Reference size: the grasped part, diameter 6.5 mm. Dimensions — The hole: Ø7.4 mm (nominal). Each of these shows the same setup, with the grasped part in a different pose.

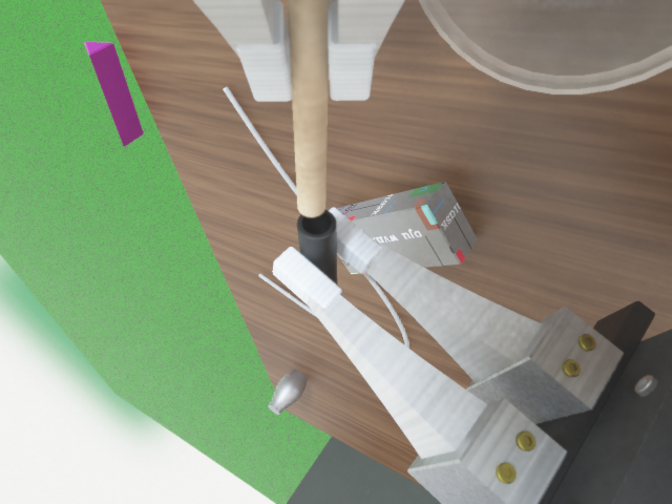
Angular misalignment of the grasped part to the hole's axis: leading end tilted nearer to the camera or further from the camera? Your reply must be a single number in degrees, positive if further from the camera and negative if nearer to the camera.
-0.1
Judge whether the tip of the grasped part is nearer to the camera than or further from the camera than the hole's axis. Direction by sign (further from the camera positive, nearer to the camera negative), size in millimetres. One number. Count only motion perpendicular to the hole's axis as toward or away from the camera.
-2.1
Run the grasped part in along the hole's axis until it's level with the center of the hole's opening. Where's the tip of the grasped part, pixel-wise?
(313, 229)
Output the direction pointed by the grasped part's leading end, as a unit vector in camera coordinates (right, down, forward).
[-0.03, 0.56, 0.83]
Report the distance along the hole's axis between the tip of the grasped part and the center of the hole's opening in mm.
9.2 mm

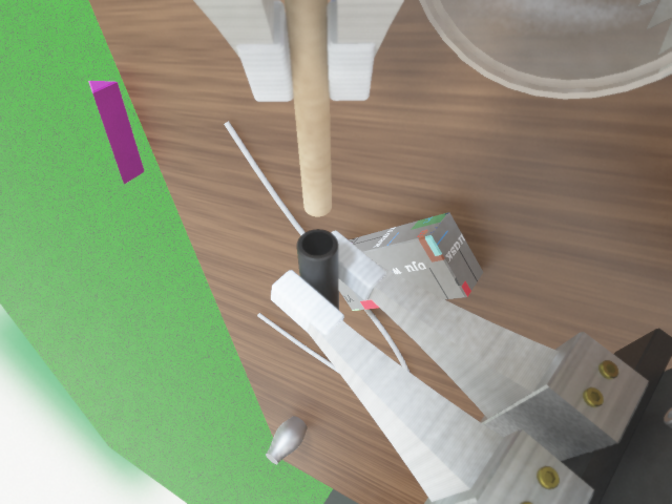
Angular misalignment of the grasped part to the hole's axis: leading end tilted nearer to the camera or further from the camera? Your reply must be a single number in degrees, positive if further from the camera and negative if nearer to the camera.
5.4
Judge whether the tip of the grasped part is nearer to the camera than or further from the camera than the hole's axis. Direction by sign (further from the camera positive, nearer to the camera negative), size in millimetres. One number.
4.9
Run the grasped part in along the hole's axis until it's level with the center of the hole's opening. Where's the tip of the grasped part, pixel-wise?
(319, 228)
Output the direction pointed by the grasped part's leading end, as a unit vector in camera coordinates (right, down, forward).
[0.01, 0.56, 0.83]
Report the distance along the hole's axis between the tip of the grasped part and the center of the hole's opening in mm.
7.7 mm

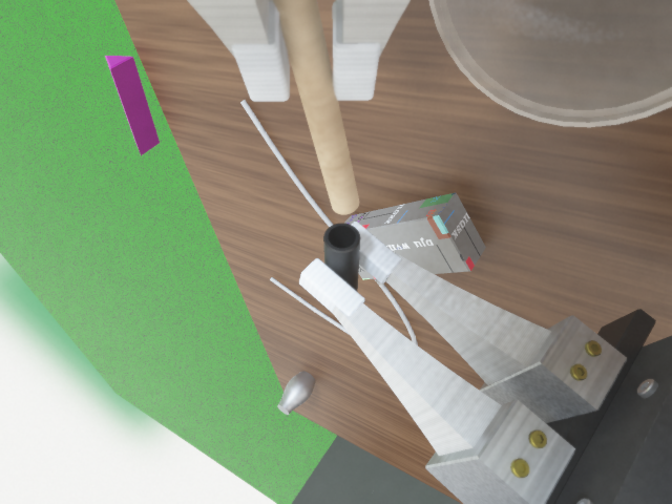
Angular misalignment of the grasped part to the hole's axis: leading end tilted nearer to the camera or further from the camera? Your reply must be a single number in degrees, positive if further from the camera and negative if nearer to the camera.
0.6
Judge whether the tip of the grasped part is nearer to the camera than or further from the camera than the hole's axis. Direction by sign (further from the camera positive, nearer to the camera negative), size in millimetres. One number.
-4.6
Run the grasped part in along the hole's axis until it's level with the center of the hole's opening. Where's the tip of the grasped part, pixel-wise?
(344, 251)
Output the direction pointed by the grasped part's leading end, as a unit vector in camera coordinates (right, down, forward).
[0.17, 0.54, 0.82]
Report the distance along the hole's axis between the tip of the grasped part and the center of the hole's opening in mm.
19.7 mm

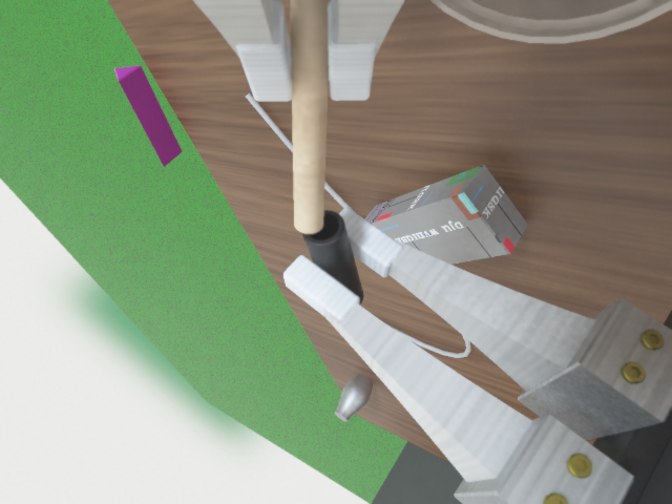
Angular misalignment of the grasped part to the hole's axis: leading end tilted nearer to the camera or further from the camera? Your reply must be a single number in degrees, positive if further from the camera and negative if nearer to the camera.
-7.8
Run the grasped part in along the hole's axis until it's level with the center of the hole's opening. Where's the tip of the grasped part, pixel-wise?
(310, 228)
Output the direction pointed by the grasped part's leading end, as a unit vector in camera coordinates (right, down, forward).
[-0.04, 0.71, 0.70]
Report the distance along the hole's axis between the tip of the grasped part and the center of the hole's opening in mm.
1.9 mm

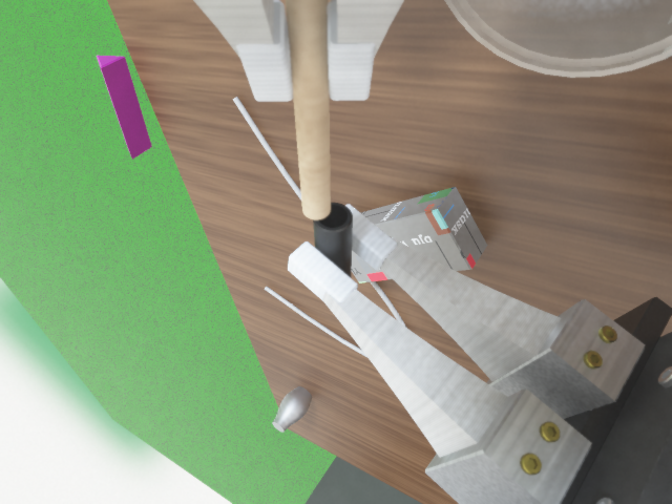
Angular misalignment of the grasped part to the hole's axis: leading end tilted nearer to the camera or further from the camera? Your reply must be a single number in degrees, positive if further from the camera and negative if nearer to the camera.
0.8
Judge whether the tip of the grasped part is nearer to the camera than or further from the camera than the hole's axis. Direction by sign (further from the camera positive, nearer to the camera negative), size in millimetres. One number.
-4.6
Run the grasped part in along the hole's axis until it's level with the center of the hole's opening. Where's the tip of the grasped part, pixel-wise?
(317, 231)
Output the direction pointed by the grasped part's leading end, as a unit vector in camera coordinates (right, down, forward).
[0.00, 0.58, 0.81]
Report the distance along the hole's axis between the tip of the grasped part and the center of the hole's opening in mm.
8.1 mm

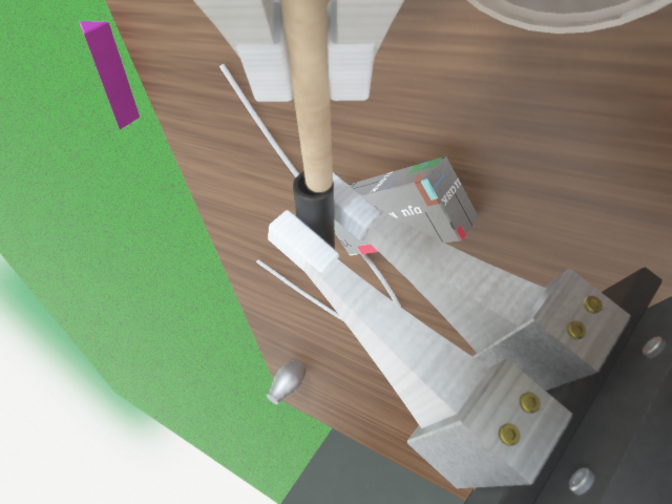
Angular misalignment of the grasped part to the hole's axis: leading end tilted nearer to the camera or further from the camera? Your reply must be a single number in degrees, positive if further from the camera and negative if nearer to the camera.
13.7
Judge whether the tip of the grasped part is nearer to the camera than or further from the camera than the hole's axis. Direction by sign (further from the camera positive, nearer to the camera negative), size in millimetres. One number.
0.2
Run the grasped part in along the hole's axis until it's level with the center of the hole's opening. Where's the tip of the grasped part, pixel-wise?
(319, 182)
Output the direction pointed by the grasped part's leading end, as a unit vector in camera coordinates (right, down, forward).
[0.01, 0.34, 0.94]
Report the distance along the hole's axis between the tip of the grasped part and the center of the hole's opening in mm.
0.9 mm

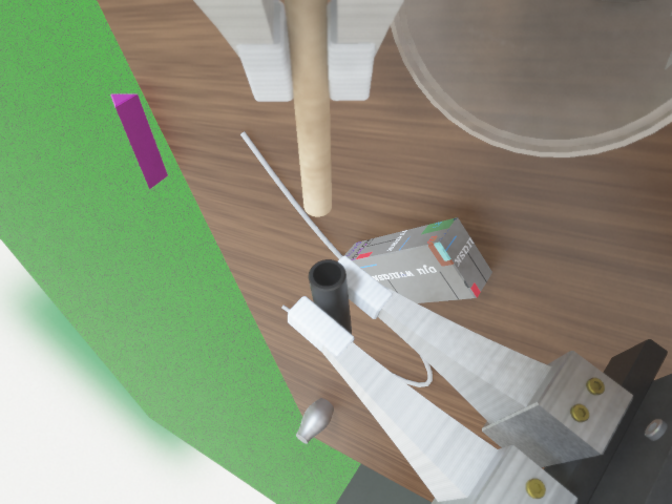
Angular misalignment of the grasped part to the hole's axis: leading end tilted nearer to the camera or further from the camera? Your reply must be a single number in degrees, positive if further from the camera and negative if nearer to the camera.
2.5
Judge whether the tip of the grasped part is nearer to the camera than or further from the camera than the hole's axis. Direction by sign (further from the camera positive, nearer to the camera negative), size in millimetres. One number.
4.7
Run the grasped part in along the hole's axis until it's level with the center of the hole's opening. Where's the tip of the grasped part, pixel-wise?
(326, 259)
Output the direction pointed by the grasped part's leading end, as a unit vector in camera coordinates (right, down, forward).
[0.01, 0.56, 0.83]
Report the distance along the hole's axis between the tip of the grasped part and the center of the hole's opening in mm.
21.6 mm

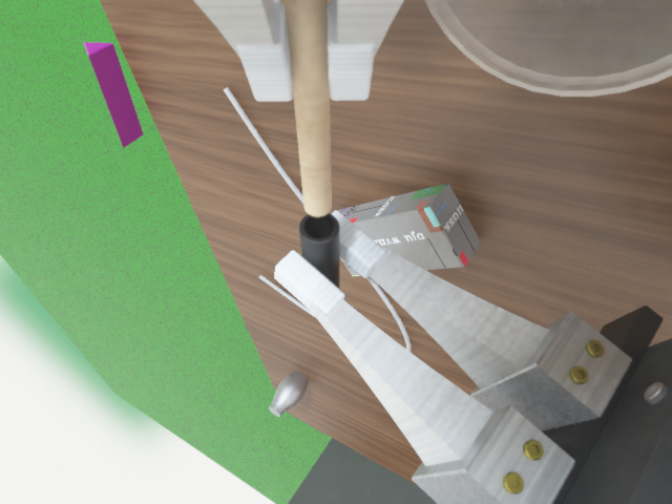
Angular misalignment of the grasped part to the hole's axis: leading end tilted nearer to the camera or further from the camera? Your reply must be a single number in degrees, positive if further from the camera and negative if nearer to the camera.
0.0
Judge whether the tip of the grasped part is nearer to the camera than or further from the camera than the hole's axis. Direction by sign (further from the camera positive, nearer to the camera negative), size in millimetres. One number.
0.0
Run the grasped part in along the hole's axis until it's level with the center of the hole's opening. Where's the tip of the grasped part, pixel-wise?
(319, 226)
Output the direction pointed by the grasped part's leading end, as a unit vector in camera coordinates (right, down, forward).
[0.01, 0.56, 0.83]
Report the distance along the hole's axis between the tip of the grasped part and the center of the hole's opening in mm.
7.9 mm
